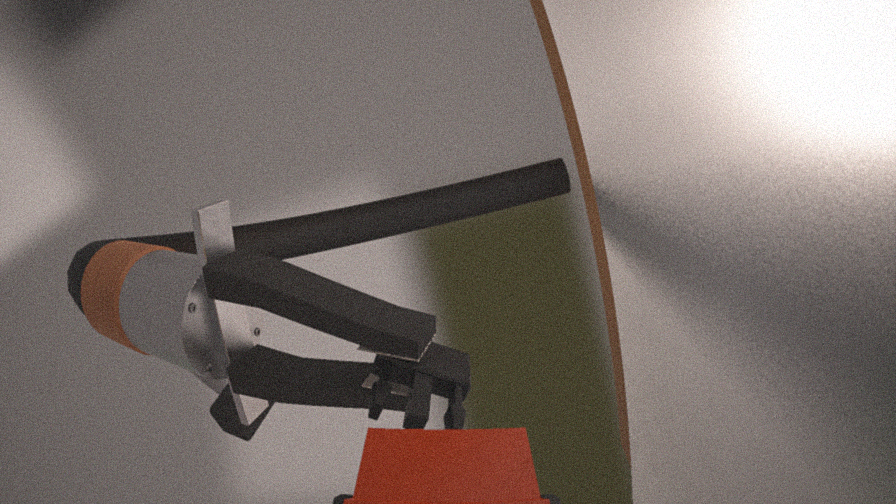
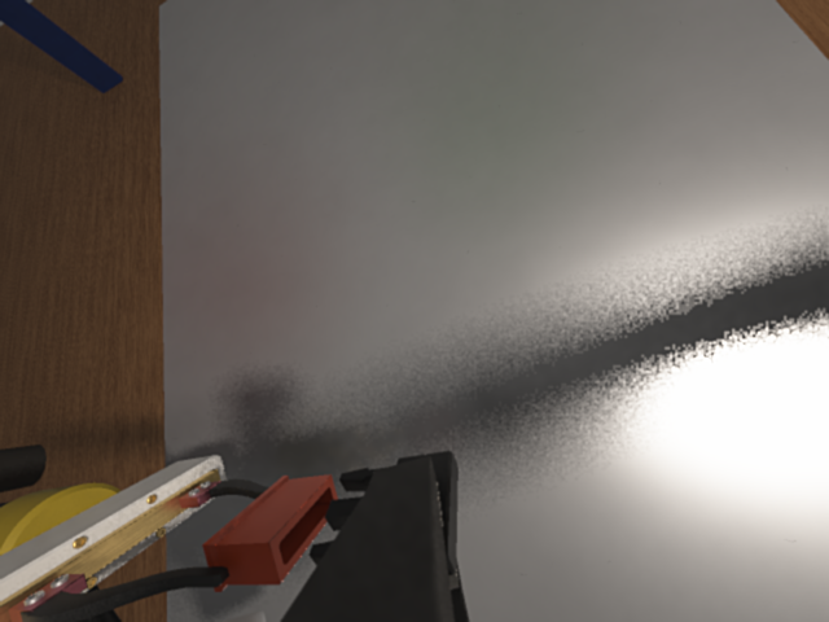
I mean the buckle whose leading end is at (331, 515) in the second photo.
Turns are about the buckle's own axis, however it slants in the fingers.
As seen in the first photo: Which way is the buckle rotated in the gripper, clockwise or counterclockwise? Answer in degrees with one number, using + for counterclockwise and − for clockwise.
-21
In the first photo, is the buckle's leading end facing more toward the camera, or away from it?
toward
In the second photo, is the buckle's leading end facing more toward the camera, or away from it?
away
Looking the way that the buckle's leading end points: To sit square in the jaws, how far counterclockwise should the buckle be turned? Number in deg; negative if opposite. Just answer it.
-21
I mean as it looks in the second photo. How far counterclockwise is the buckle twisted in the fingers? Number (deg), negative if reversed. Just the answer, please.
21
